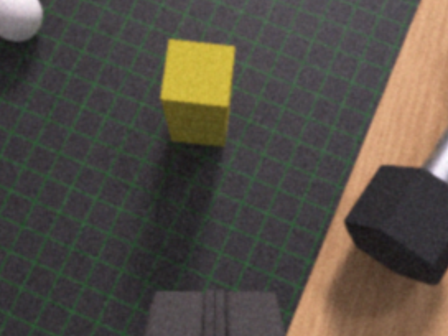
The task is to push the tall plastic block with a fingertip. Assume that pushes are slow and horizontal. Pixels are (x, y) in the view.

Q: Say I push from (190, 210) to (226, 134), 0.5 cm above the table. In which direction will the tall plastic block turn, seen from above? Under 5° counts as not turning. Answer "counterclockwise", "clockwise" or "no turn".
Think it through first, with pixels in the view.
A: In the view, it goes mostly up.
The center of mass is at (199, 98). Projected to the push's height, it's at (201, 116).
The push's line passes right of the center of mass.
Pushing up, right of the center of mass, turns it counterclockwise.
Answer: counterclockwise
